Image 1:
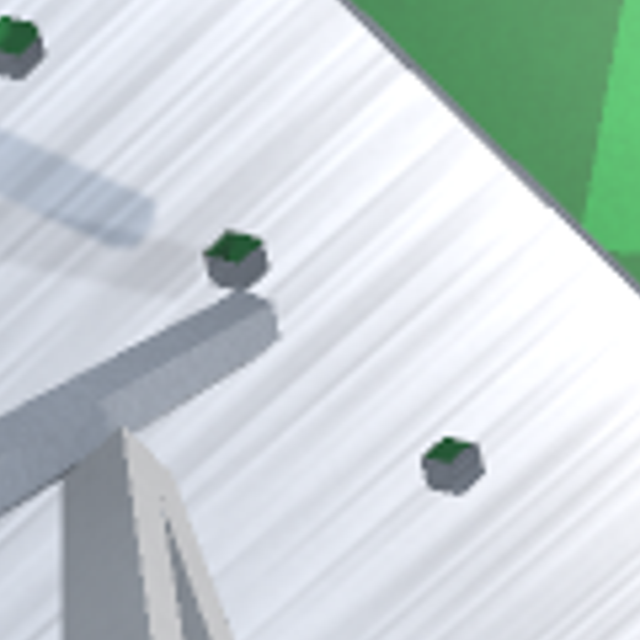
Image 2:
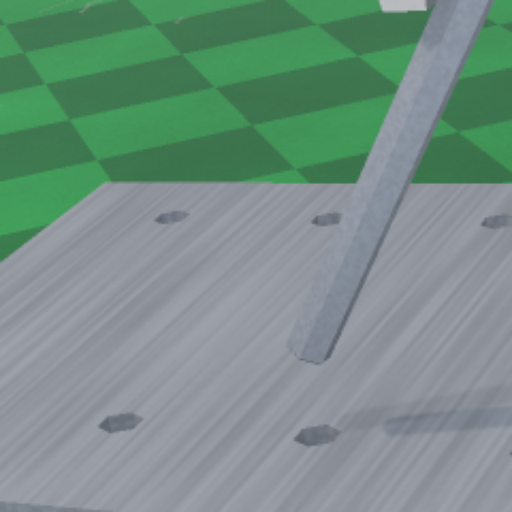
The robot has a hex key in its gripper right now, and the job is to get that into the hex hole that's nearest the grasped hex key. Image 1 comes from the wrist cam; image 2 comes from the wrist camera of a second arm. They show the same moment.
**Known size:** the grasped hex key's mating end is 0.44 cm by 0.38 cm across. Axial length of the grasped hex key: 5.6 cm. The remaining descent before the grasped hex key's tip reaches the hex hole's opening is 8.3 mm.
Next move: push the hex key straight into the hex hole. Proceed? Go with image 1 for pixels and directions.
No. Tilt the hex key's rear end 20 degrees to the right and 22 degrees further from the camera, pivoting on its leading end. Then guide it straight in.
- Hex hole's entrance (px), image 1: (236, 261)
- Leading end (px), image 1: (249, 323)
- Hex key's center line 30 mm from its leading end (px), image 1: (69, 426)
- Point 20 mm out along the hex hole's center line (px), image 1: (271, 420)
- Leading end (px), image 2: (307, 352)
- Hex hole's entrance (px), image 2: (317, 435)
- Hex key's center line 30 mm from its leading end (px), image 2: (446, 43)
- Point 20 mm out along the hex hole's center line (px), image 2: (291, 227)
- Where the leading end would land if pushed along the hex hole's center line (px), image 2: (317, 435)
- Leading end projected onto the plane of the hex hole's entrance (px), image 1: (236, 262)
